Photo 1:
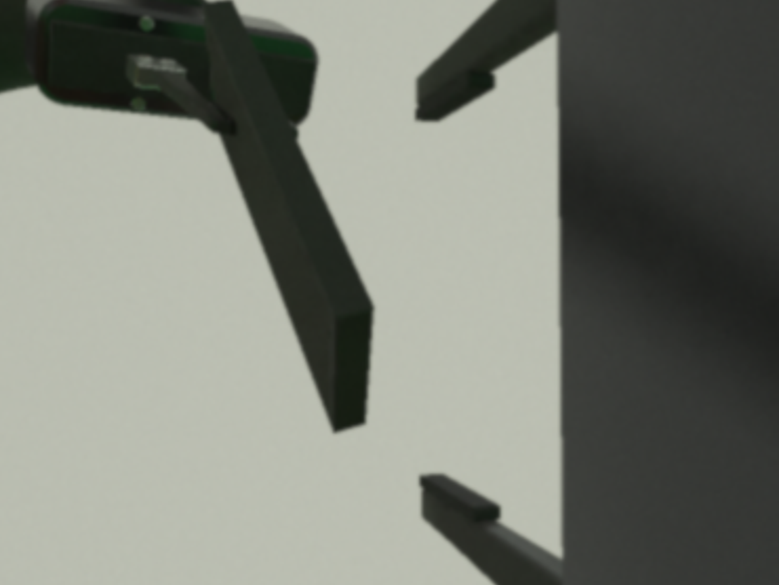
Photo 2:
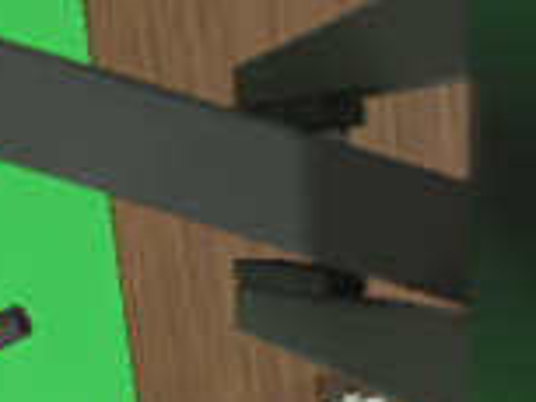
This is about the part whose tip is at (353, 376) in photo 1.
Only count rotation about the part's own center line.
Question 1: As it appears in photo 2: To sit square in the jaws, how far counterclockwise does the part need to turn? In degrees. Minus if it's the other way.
+18.0
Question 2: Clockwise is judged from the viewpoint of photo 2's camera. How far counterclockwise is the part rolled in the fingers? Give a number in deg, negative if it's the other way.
-18.0
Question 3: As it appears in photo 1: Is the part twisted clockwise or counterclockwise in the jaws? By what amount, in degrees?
Counterclockwise, 18.0 degrees
